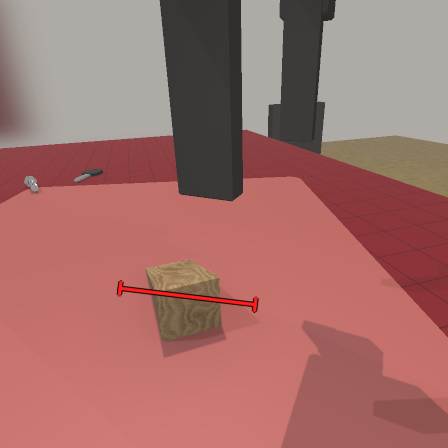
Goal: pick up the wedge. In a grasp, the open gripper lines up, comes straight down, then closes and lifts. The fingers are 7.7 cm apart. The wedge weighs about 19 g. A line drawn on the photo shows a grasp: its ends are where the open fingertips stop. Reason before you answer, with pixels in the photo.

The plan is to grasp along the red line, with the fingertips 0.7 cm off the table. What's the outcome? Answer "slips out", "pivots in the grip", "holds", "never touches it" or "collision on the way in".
Open fingertips: (120, 288) and (255, 304)
Way in: clear.
The fingers overlap it by 2.0 cm from their tips.
Width at the pads: 4.3 cm
Once gripped, the pads press on it about 5° from head-on.
Weight: about 19 g
Center of mass: (180, 289), 0.4 cm horizontally from the middle of where it's gripped
The pads can hold that.
Answer: holds
